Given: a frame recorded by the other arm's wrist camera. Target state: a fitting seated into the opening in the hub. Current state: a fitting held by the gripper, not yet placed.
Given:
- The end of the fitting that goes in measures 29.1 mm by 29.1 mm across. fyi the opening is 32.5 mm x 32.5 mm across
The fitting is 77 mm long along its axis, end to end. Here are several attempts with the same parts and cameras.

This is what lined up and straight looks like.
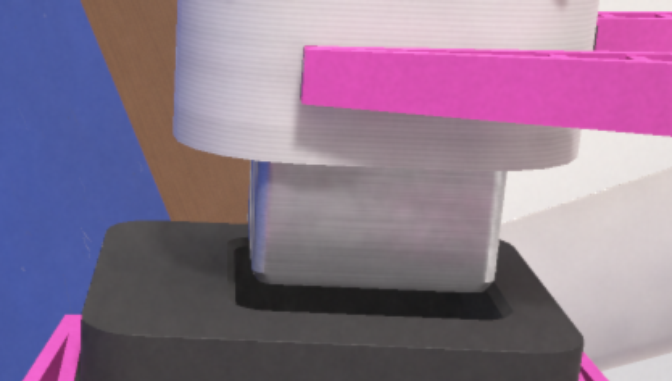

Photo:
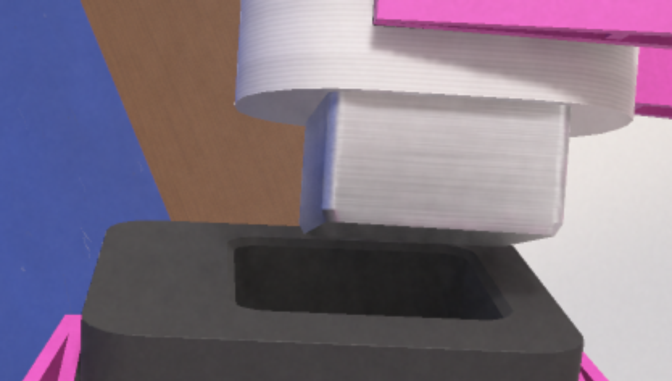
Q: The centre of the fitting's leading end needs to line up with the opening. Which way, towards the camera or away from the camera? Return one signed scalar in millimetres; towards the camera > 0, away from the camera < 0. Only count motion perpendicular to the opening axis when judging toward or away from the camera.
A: 2
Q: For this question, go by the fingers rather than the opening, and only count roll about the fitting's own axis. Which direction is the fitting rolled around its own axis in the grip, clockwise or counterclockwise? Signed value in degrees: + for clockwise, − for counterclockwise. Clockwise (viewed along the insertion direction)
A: 0
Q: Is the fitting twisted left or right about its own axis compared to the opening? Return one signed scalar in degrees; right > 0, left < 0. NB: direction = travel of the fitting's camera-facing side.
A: 1
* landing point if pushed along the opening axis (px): (416, 275)

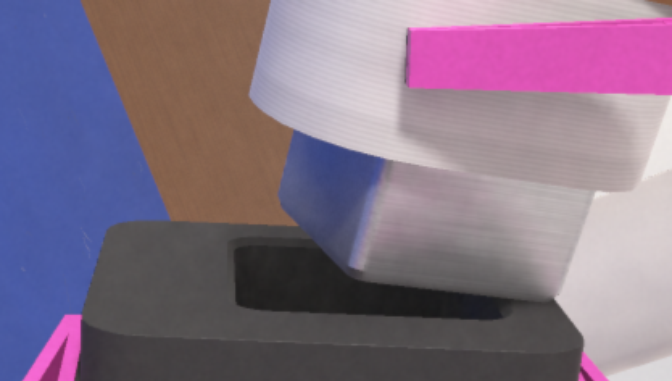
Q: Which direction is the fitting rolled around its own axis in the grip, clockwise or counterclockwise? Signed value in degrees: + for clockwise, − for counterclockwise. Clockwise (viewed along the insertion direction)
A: -17
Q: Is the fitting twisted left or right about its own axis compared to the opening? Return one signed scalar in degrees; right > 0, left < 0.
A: 17
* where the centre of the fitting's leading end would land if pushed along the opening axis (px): (408, 277)

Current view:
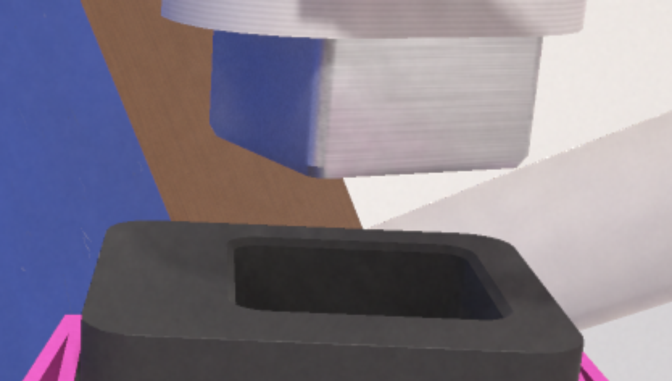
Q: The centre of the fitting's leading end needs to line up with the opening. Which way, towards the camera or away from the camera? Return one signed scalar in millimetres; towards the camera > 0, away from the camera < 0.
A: -6
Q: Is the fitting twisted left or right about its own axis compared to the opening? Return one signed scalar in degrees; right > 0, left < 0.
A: 24
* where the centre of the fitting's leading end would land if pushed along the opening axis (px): (350, 288)
